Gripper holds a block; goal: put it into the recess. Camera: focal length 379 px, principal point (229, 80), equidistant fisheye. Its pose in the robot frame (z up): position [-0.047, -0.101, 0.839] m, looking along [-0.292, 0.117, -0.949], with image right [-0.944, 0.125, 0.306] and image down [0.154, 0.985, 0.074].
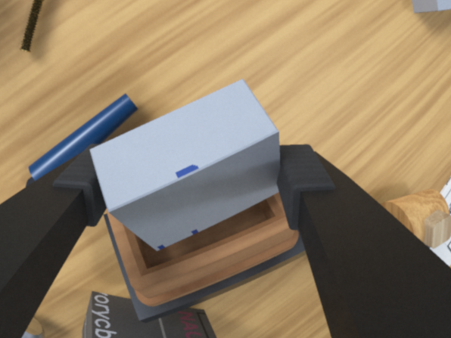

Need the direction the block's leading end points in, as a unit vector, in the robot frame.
[-0.25, 0.71, -0.65]
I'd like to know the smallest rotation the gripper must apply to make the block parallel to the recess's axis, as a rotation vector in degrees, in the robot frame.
[1, -5, -6]
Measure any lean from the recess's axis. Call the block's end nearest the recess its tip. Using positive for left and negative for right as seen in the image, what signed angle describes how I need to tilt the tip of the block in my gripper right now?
7°
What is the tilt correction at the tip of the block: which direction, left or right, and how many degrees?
Left, 7°
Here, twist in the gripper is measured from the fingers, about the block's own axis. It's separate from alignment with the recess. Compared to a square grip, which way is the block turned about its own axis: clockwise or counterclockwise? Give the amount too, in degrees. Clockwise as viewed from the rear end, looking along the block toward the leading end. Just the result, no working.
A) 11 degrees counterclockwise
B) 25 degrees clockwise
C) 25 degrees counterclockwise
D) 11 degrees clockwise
C
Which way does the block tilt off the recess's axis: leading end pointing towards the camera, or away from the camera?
away
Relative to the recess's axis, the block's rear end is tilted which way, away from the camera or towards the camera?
towards
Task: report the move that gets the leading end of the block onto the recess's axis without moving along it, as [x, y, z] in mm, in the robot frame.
[3.0, 0.4, -0.1]
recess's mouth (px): (199, 213)
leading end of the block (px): (207, 198)
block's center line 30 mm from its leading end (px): (180, 144)
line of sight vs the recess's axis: 22 degrees
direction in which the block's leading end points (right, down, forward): [0.13, 0.62, 0.78]
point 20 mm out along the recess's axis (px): (192, 182)
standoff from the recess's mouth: 8 mm
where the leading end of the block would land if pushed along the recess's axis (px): (209, 209)
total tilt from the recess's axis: 7 degrees
